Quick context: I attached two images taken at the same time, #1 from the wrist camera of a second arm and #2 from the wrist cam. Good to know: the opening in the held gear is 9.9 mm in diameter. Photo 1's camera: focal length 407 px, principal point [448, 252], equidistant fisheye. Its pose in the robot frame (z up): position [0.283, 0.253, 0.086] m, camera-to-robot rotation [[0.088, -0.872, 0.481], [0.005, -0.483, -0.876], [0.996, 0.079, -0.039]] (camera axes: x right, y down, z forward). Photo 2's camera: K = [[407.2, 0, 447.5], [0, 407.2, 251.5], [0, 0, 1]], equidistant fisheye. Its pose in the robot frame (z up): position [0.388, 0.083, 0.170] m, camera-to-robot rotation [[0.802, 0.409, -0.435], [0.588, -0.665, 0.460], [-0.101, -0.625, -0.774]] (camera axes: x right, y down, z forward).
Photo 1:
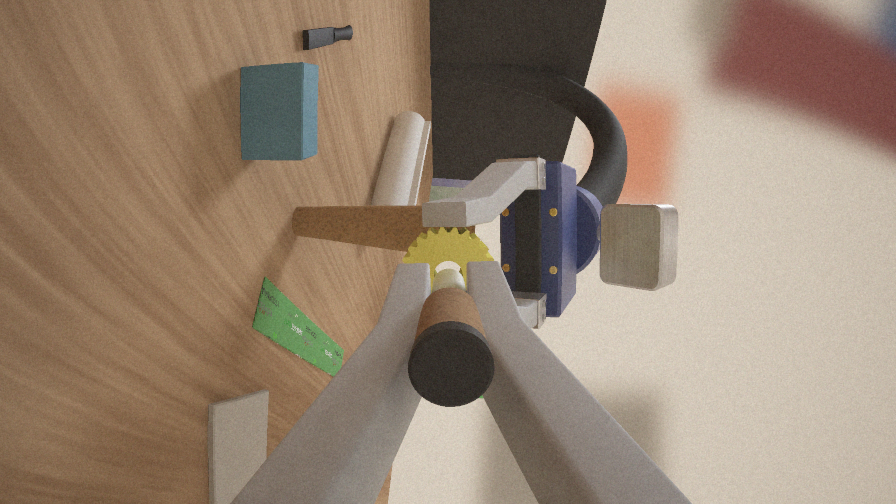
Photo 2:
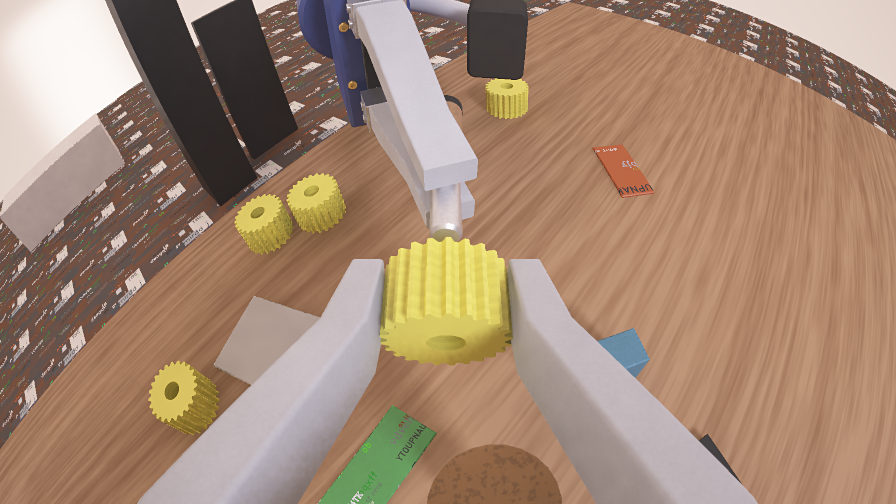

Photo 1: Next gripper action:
It's lined up and straight, so slide it straight on.
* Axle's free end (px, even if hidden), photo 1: [448, 283]
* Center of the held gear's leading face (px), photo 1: [448, 275]
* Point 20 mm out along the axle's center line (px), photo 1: [448, 271]
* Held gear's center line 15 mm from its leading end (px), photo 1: [447, 268]
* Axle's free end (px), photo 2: [445, 236]
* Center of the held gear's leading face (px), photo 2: [446, 274]
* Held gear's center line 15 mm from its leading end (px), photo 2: [446, 324]
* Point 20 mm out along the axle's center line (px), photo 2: [446, 297]
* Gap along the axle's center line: 12.7 mm
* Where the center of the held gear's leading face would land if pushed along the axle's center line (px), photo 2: [446, 236]
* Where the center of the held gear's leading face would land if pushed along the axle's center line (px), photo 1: [448, 283]
